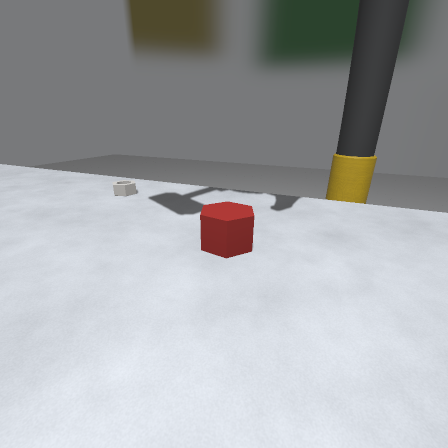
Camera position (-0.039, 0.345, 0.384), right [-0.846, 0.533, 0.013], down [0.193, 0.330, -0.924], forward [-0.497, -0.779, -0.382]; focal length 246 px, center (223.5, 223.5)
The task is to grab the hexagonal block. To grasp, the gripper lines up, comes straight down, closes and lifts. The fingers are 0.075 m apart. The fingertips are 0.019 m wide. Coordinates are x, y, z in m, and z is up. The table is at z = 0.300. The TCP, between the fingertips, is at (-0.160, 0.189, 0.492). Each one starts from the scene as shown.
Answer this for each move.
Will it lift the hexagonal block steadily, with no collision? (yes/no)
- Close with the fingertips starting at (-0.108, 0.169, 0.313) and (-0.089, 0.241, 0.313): no
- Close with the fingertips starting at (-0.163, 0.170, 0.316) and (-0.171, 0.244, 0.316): no
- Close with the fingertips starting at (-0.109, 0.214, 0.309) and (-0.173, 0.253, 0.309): no
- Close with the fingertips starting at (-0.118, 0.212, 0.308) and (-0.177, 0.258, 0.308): no
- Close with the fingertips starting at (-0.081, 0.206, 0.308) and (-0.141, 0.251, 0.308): no
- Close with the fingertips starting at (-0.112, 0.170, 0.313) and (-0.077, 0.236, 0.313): no
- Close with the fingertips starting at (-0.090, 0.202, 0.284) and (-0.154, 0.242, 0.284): no
